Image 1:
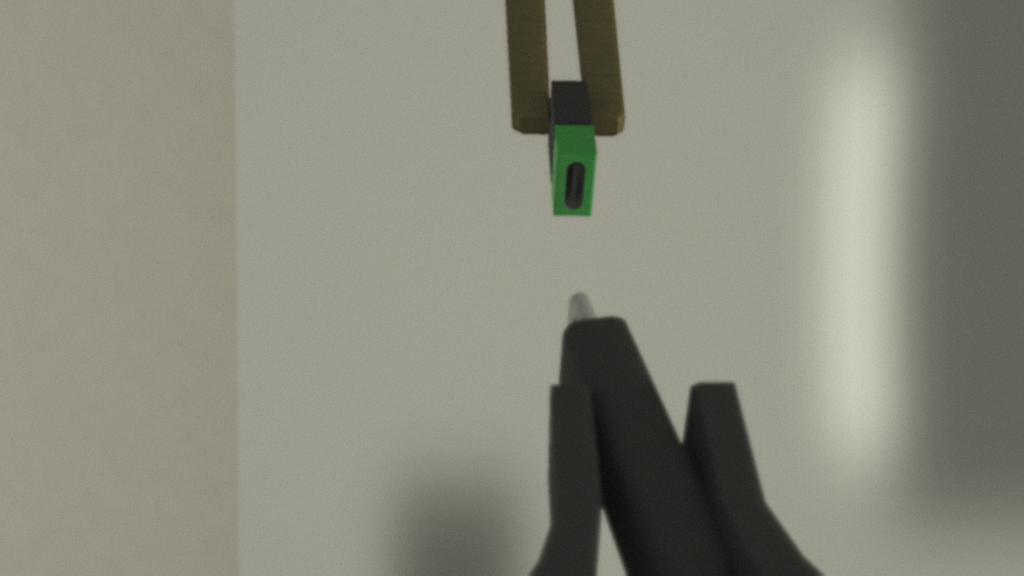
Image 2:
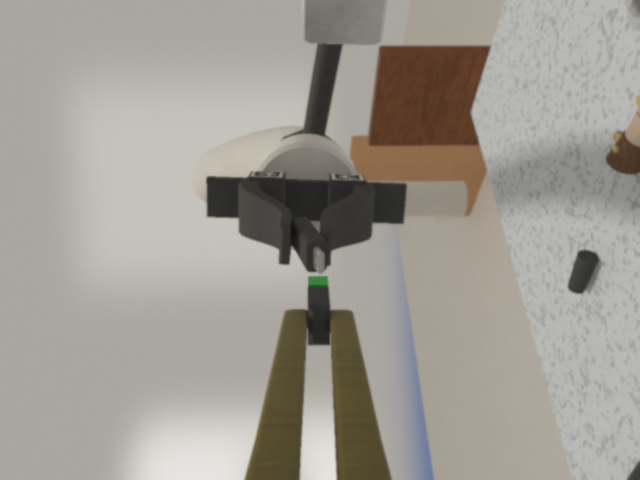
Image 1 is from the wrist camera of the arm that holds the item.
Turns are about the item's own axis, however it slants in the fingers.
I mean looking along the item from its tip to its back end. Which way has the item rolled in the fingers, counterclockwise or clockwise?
Counterclockwise
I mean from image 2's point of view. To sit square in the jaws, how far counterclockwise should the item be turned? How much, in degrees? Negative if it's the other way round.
-2
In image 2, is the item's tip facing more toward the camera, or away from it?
Toward
